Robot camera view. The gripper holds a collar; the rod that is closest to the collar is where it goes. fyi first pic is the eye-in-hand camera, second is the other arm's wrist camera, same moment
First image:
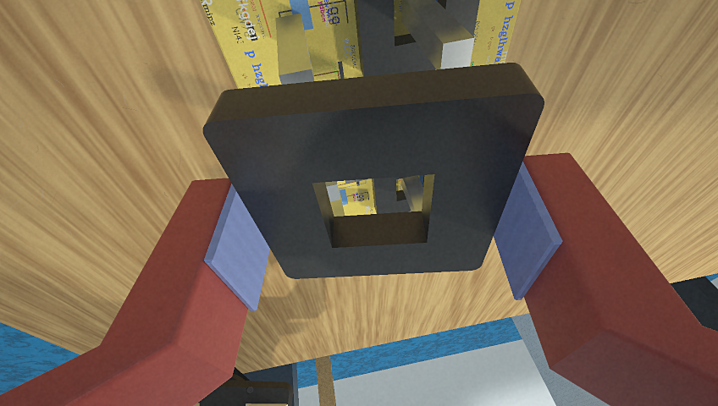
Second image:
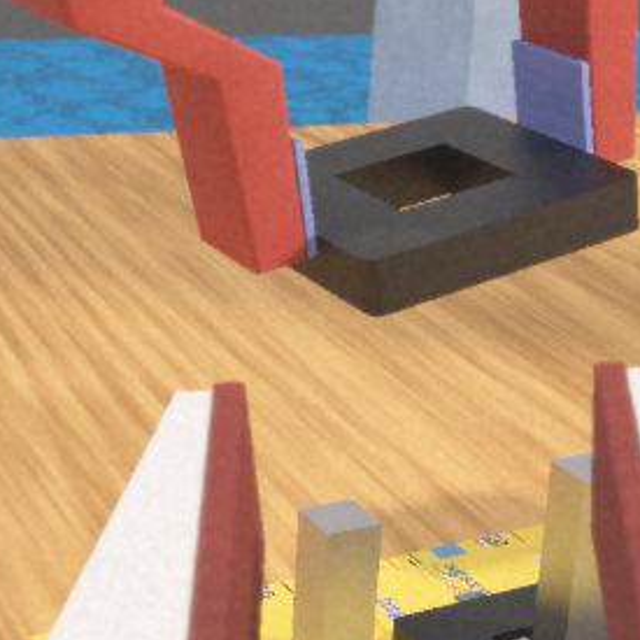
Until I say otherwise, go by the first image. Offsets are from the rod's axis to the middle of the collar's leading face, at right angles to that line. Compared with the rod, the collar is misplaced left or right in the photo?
Right

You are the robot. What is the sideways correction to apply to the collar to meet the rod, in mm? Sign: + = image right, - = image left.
-13 mm

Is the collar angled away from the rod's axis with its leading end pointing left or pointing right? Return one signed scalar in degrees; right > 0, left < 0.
11

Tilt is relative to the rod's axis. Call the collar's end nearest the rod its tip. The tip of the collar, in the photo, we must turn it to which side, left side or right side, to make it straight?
left

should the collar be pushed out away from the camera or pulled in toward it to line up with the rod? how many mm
pushed out away from the camera, 1 mm

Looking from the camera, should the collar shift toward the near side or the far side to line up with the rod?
Far side

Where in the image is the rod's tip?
[299, 87]

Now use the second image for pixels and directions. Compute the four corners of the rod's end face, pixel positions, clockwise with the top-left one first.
[298, 509], [351, 498], [382, 523], [328, 534]

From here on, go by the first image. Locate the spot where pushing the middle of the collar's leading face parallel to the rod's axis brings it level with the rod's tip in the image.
[341, 76]

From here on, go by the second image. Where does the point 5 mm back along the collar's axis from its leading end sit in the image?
[425, 197]

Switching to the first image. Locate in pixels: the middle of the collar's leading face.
[374, 183]

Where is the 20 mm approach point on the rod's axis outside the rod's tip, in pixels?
[304, 126]

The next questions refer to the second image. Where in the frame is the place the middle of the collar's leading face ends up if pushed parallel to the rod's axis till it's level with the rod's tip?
[407, 499]

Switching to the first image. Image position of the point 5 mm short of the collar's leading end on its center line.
[375, 201]

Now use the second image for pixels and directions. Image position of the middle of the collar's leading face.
[428, 228]

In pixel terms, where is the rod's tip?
[340, 516]

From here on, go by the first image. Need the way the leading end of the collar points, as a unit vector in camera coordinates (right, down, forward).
[0.00, -0.76, 0.65]

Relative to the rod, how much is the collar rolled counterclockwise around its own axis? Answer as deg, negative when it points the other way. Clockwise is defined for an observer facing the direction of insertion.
0

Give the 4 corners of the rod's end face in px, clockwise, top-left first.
[278, 75], [311, 69], [318, 98], [287, 104]
